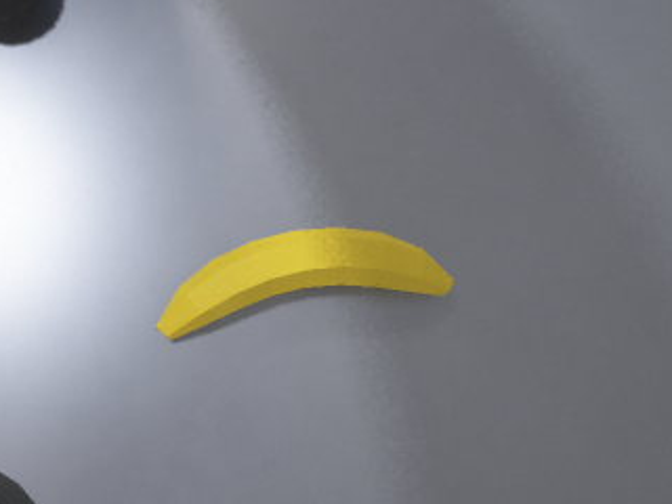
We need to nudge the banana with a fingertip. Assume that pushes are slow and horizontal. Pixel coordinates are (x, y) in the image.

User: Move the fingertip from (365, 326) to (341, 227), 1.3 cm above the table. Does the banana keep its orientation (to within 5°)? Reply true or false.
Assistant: false

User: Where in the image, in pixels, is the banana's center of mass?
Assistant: (301, 270)

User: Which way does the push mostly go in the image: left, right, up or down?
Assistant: up
